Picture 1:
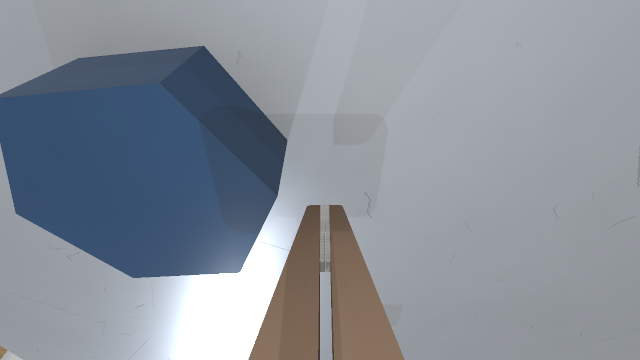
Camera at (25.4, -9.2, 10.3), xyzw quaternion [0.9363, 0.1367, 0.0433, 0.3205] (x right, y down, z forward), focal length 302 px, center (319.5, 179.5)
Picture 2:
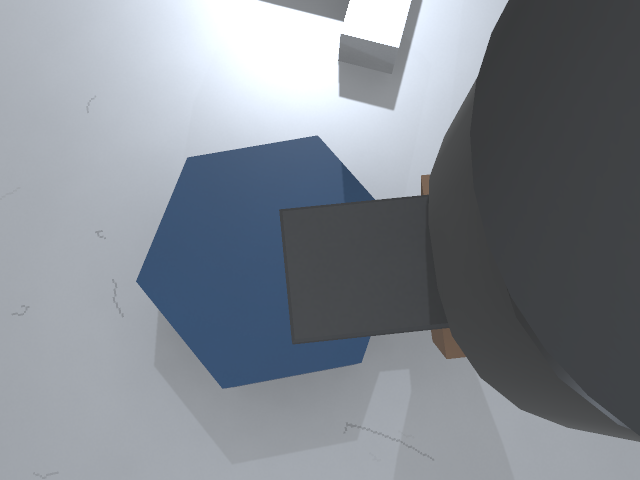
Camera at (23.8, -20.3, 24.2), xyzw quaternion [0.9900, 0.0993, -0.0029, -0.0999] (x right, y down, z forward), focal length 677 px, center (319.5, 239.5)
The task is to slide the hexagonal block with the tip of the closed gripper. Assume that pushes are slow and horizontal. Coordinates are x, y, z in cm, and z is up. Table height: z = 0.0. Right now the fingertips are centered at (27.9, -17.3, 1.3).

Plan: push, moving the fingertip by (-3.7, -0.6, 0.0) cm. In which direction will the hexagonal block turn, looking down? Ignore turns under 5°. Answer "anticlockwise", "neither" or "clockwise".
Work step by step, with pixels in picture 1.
The push goes from (324, 209) to (232, 201).
In picture 1, it goes mostly left.
The center of mass is at (165, 173). Projected to the push's height, it's at (169, 167).
The push's line passes below the center of mass.
Pushing left, below the center of mass, turns it clockwise.
Answer: clockwise

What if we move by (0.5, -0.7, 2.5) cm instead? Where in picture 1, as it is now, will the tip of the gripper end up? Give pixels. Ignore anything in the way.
(334, 275)

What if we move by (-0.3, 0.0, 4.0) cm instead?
(316, 299)

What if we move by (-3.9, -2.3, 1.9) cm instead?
(209, 263)

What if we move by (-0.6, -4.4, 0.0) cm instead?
(287, 269)
